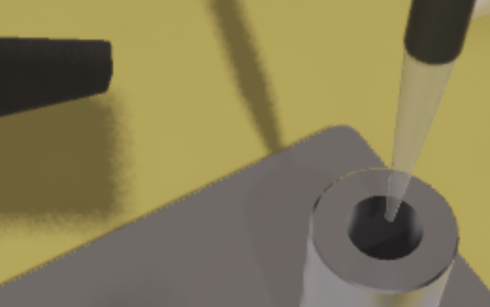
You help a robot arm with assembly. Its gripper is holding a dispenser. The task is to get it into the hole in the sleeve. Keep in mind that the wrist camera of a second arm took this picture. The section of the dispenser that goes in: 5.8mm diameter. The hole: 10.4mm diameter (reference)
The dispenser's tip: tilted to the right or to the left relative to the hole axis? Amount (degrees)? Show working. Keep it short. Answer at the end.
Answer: Tip at [389, 218]
30 mm back along its center line: [426, 70]
If it were straight, that would be at [424, 70]
The difference has a component of 2.0 px to the right
At about 9.15 px/mm, that's 2.0 / 9.15 = 0.2 mm
Its top leans asin(0.2 / 30) = 0° that way
Final answer: 0 deg
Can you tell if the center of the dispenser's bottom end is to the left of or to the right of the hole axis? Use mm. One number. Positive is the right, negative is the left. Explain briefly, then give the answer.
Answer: Tip at [389, 218], hole at [384, 227]
Gap along the axis ≈ 1.4 mm
Pushed straight in, it lands at [388, 223]
Its miss has a component of 2.6 px to the right
Scale that way ≈ 7.47 px/mm
Offset = 2.6 / 7.47 = 0.3 mm
Final answer: 0.3
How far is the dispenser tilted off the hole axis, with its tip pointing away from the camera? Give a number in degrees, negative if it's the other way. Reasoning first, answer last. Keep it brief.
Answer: If it were straight, the dispenser would be seen about 34° from end-on
It's seen about 34° from end-on
Its top leans 34 - 34 = 0°
Final answer: 0
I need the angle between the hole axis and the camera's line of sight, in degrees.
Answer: 34
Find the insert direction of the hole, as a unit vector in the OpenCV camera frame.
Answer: [0.00, 0.56, 0.83]
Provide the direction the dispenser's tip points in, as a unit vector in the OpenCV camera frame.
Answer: [-0.01, 0.55, 0.83]
